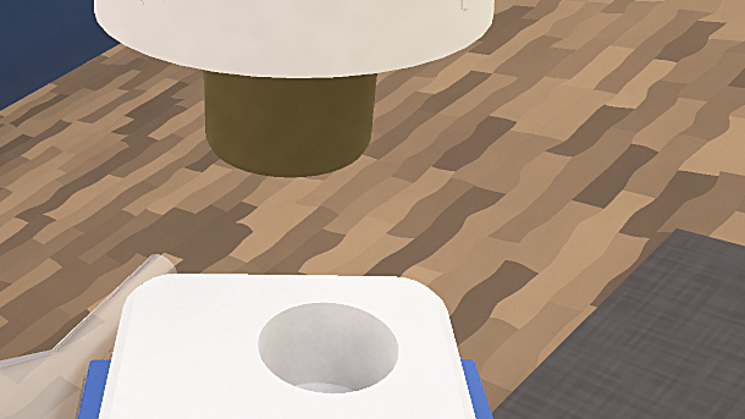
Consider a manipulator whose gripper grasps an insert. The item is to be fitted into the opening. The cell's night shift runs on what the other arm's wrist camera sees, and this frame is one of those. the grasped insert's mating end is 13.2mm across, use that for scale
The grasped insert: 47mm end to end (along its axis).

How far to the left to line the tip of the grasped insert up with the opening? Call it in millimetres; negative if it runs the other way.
-4.5

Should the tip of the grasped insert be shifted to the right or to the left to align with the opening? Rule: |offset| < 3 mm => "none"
Right
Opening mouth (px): (328, 345)
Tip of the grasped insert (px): (287, 139)
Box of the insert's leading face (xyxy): [210, 106, 366, 177]
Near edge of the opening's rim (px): (326, 393)
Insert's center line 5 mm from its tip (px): (289, 79)
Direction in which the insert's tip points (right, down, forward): [0.00, 0.78, 0.62]
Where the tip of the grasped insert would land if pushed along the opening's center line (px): (281, 341)
